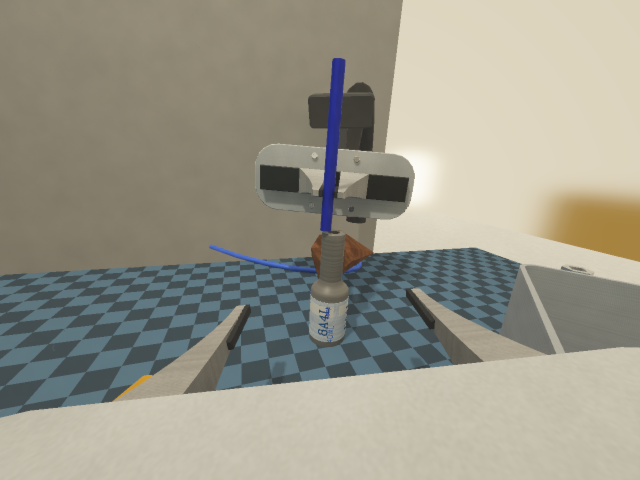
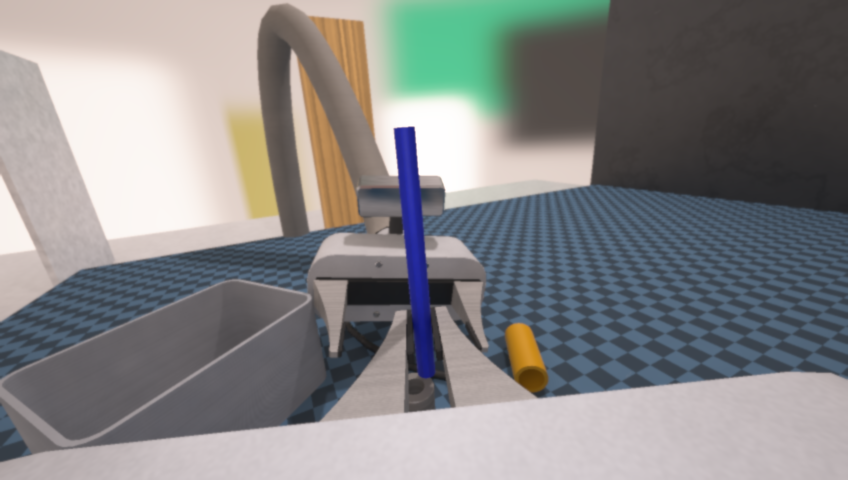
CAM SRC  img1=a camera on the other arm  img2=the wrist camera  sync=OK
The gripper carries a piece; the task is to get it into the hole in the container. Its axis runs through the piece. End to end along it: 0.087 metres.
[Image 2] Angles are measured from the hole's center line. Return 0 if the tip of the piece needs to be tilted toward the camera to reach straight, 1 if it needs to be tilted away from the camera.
1
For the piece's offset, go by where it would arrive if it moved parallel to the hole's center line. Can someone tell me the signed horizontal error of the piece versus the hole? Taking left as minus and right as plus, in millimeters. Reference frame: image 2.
+5.0 mm
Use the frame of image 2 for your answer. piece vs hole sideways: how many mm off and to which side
5.0 mm, right
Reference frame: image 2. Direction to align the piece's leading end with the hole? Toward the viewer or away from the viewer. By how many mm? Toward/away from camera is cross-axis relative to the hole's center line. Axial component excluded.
4.4 mm toward
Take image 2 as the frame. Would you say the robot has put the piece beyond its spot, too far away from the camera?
Yes
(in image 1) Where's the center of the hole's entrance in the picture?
(333, 232)
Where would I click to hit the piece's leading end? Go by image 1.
(325, 230)
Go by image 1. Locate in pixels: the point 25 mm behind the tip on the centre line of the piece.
(329, 188)
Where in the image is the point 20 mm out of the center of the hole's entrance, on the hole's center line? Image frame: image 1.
(336, 199)
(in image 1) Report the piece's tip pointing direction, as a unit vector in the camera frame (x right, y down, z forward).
[-0.08, 0.95, 0.31]
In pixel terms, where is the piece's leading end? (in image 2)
(426, 372)
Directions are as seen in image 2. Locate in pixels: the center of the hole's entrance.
(413, 386)
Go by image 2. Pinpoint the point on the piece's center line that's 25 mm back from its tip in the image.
(421, 312)
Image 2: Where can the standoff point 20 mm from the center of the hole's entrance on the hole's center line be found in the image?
(410, 339)
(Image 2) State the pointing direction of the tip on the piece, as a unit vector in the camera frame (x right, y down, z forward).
[0.08, 0.96, 0.28]
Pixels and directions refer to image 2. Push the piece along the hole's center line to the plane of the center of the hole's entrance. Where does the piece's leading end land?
(426, 376)
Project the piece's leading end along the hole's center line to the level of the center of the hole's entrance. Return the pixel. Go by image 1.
(325, 233)
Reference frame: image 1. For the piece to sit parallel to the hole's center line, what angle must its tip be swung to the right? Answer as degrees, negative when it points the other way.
1
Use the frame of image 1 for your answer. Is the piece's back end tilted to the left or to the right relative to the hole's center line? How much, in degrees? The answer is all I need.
1° right
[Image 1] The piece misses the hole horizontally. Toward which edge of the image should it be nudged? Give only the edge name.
right
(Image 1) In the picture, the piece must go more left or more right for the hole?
More right
